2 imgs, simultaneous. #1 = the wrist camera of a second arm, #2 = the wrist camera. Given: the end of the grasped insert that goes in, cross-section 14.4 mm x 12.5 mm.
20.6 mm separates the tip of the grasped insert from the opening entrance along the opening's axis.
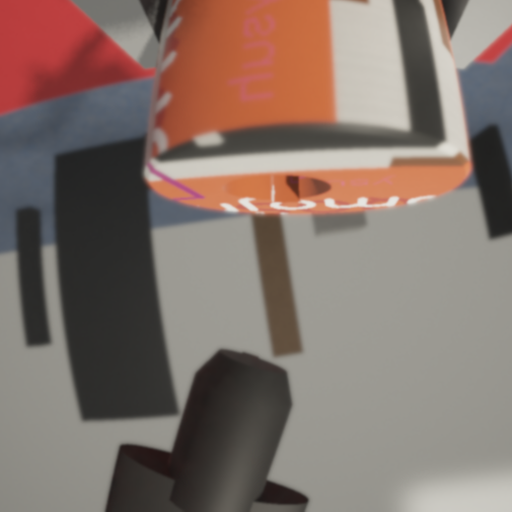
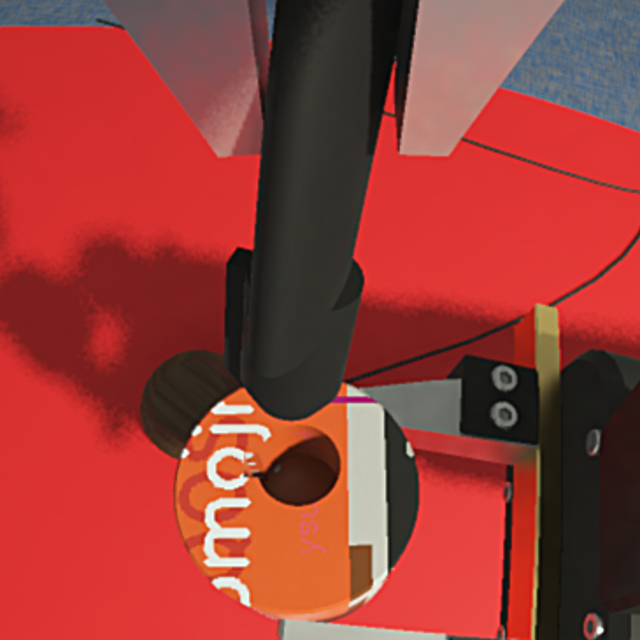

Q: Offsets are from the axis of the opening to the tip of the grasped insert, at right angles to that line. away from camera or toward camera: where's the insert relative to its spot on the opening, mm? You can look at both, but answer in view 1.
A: away from camera, 0.8 mm
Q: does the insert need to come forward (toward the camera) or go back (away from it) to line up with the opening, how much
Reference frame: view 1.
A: forward, 0.8 mm
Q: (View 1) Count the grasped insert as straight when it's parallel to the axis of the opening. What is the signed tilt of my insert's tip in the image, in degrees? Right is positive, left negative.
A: 19°
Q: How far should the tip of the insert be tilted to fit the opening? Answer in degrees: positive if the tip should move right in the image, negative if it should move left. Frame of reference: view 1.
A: -19°
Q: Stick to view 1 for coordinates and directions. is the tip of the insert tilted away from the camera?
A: yes
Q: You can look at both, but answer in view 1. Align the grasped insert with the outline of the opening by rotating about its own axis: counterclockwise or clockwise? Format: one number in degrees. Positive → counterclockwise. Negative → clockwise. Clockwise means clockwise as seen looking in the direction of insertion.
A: 16
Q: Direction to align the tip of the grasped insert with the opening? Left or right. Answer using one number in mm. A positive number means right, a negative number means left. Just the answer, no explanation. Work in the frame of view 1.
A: 3.2
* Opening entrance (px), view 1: [277, 189]
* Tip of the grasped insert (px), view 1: [253, 360]
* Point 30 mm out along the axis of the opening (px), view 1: [282, 433]
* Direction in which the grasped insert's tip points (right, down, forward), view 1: [0.31, -0.93, 0.20]
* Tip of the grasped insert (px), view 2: [289, 394]
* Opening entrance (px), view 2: [298, 464]
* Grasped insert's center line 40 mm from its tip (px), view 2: [332, 94]
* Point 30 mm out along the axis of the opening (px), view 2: [284, 389]
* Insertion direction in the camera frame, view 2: [-0.02, 0.27, 0.96]
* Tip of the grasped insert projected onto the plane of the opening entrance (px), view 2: [297, 444]
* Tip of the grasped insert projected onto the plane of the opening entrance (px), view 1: [250, 190]
